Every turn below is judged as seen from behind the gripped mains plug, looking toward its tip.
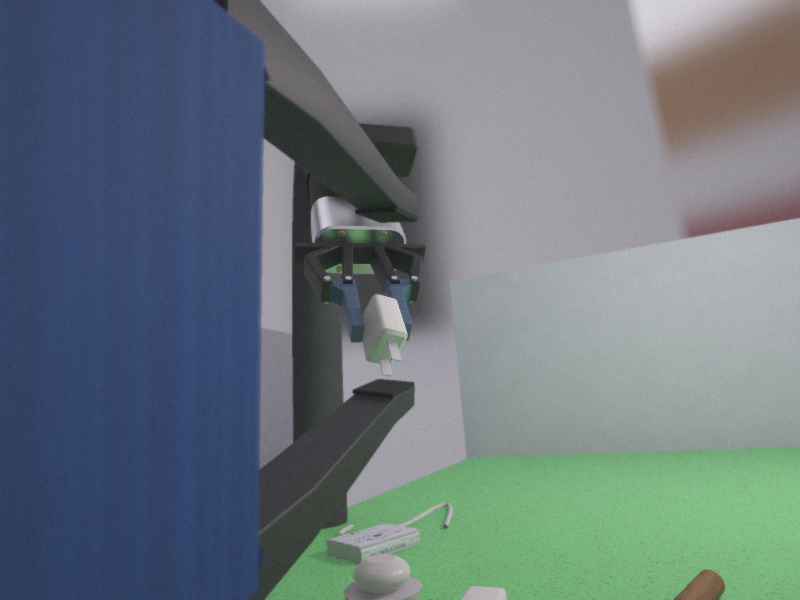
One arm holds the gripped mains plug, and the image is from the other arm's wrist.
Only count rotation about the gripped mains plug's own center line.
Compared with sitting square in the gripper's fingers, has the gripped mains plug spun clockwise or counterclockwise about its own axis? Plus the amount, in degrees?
18.4° counterclockwise
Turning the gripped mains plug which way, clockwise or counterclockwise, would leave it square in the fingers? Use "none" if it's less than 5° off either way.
Clockwise
